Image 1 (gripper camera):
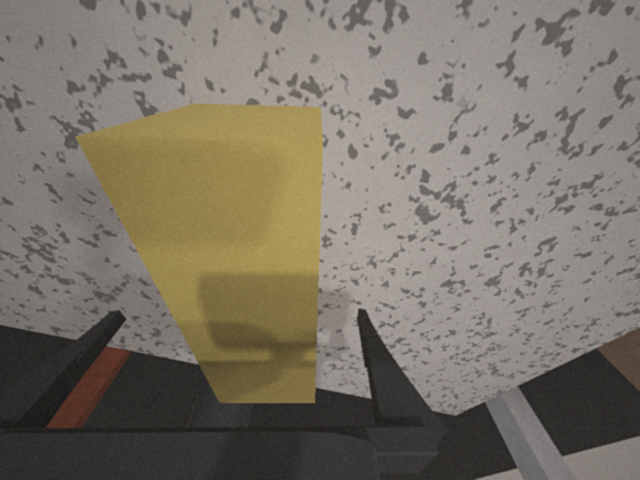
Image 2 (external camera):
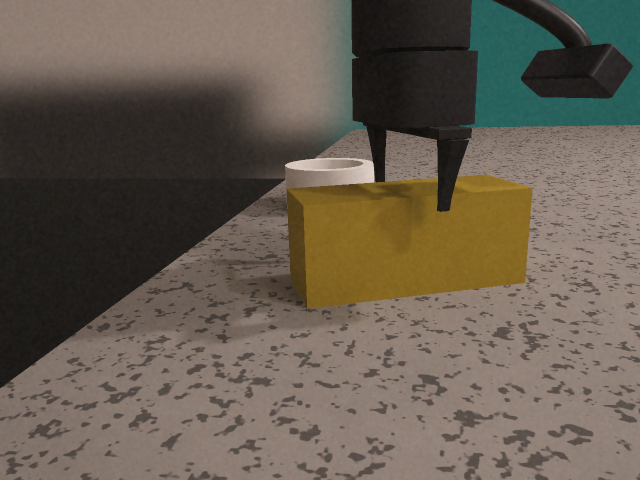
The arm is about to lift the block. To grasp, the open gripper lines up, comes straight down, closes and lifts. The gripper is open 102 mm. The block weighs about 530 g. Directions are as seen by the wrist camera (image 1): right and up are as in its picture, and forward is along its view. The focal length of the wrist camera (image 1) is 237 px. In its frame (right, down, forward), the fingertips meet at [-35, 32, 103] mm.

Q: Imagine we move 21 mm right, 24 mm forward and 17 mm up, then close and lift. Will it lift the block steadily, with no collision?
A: Yes

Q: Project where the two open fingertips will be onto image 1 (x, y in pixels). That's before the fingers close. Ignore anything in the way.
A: [199, 269] and [389, 268]

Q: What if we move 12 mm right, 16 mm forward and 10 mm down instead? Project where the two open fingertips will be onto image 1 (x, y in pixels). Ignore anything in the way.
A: [172, 324] and [375, 323]

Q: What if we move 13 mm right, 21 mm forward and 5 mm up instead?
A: [181, 292] and [375, 291]

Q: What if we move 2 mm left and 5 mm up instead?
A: [119, 302] and [353, 301]
